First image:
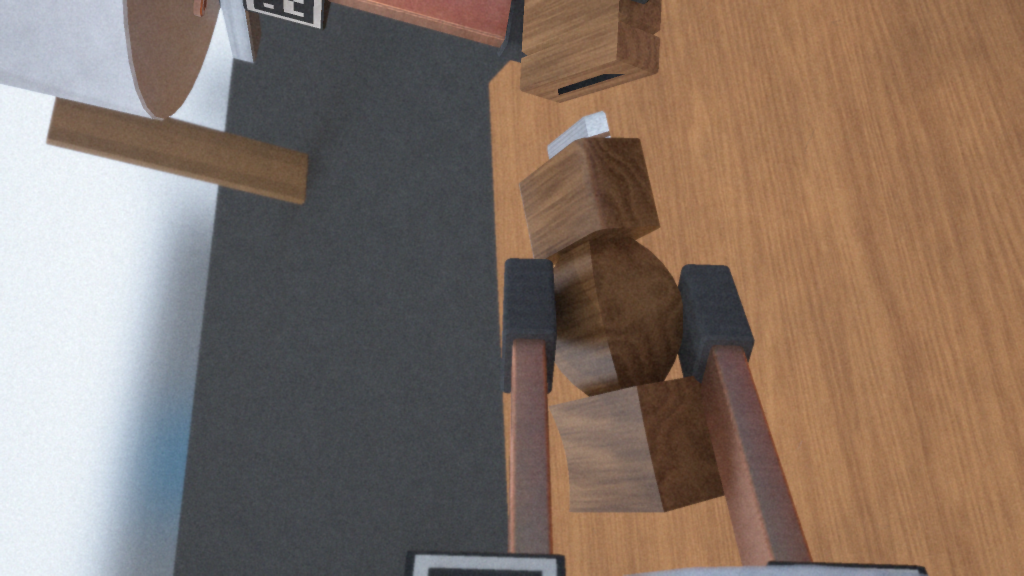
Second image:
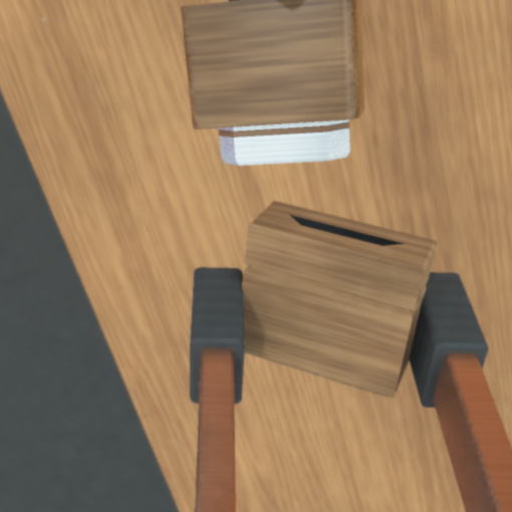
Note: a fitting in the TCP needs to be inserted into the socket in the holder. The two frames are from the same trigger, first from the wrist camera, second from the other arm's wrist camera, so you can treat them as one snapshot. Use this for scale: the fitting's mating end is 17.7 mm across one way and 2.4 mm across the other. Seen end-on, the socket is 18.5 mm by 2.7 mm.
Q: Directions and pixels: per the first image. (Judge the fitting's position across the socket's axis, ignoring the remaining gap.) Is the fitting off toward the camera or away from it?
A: toward
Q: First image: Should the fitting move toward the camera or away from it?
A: away
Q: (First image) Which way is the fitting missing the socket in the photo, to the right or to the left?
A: It's missing it to the left.
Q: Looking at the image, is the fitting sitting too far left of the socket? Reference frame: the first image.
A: Yes
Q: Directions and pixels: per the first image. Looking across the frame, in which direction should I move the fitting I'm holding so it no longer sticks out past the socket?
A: To the right.
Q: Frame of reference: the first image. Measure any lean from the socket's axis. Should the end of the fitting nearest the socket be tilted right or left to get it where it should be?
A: right
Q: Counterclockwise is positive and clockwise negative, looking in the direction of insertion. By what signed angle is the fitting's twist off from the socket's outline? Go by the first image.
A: +10°
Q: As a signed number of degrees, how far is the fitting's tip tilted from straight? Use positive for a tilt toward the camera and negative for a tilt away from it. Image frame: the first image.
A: -6°
